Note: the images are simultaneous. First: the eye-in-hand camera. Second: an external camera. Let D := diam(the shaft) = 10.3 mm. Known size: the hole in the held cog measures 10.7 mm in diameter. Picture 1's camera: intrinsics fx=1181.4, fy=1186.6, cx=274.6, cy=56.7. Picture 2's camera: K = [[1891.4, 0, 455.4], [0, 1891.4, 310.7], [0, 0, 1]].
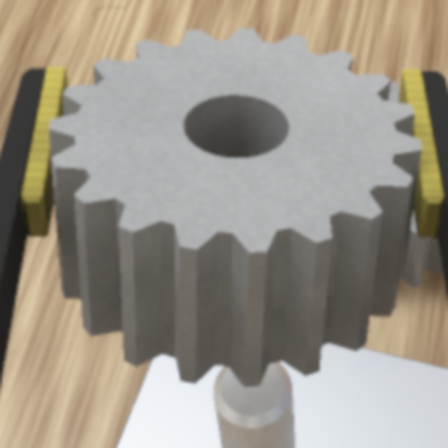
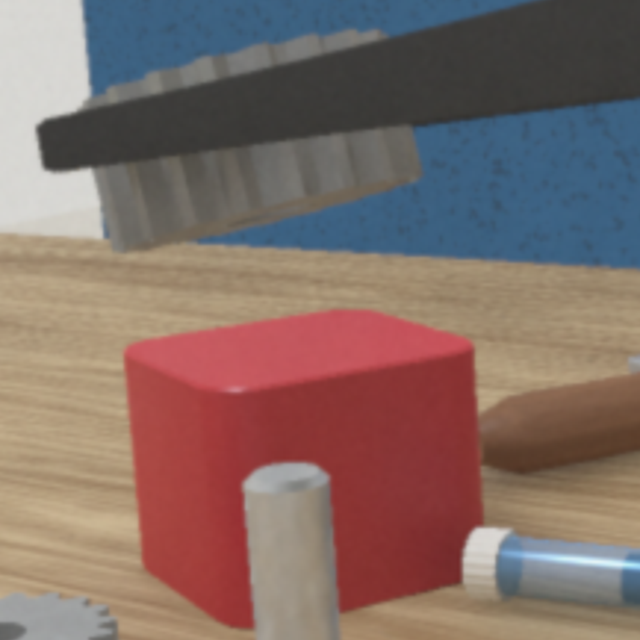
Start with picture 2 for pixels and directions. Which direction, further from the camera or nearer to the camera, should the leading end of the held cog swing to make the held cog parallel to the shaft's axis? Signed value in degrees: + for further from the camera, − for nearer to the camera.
11
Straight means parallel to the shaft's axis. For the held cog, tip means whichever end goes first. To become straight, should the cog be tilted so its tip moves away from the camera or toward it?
It should be tilted so its tip moves away from the camera.
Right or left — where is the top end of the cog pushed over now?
It is pushed over to the left.
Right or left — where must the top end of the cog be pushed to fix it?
It must be pushed to the right.
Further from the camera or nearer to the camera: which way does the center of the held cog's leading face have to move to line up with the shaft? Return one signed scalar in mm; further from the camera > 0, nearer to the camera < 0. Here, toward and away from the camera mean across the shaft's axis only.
0.9
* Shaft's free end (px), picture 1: (252, 386)
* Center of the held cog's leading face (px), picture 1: (232, 253)
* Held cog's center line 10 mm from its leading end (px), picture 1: (234, 180)
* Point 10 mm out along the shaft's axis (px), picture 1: (248, 346)
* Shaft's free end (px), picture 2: (285, 472)
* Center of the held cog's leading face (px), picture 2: (269, 215)
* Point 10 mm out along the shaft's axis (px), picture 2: (279, 391)
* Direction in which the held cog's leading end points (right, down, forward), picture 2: [0.25, 0.97, 0.02]
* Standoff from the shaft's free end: 31.4 mm
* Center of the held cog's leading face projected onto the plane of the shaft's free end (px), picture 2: (289, 474)
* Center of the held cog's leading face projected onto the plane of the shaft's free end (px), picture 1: (247, 391)
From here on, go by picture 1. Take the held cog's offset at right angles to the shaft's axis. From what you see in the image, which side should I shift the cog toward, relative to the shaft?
The right
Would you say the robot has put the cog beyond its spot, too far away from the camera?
No
